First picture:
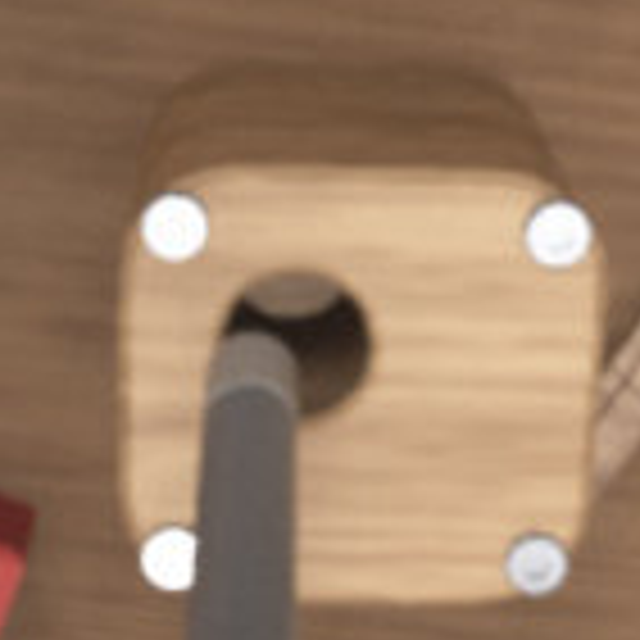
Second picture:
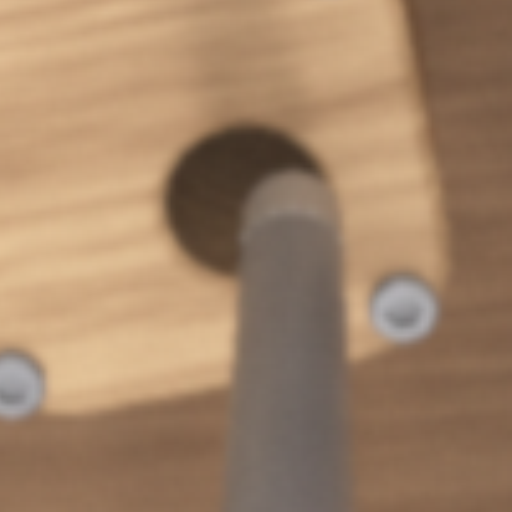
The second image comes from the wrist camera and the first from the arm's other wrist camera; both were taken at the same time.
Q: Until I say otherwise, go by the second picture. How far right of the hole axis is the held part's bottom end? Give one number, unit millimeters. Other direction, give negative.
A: 4.2
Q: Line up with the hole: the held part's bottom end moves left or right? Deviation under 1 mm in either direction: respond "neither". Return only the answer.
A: left
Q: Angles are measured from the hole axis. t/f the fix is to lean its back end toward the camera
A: false
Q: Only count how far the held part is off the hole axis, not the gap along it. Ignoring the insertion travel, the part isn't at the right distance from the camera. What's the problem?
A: It's too close to the camera.
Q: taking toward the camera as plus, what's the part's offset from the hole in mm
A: +1.6 mm
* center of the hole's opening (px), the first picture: (296, 348)
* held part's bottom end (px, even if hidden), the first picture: (251, 372)
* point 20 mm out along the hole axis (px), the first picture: (299, 408)
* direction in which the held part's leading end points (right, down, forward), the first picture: [-0.01, -0.50, 0.86]
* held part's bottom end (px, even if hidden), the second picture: (293, 217)
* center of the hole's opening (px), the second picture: (246, 207)
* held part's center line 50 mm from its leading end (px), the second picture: (290, 411)
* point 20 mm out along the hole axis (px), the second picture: (244, 297)
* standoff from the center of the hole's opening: 6.2 mm
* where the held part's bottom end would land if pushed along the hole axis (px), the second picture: (292, 191)
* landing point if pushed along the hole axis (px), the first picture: (251, 354)
